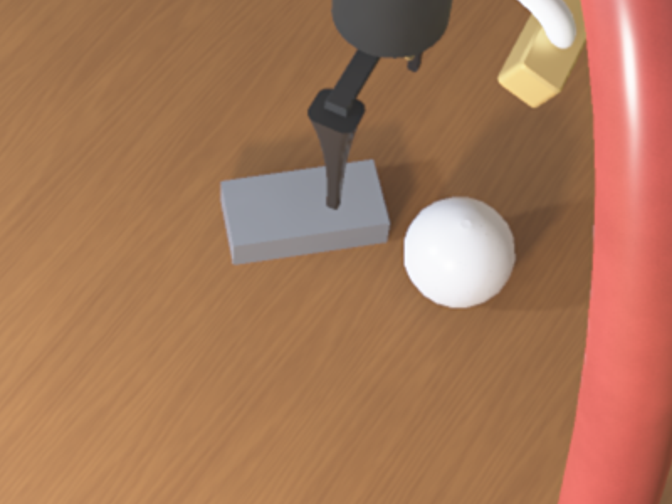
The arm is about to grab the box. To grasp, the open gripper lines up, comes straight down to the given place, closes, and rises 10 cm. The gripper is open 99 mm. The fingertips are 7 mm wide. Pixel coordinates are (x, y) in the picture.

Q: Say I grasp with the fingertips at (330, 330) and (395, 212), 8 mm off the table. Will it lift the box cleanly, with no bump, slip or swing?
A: No
